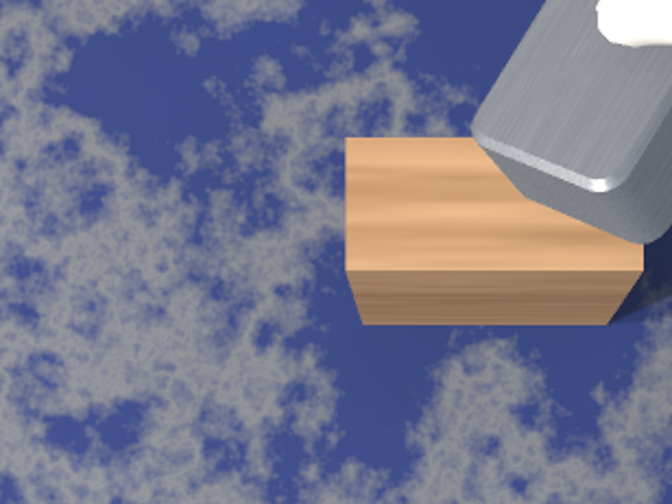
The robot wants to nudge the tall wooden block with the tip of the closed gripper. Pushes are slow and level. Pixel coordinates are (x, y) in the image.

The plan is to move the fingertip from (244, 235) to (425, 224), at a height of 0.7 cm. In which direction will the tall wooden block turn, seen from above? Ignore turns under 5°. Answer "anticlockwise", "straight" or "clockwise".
clockwise
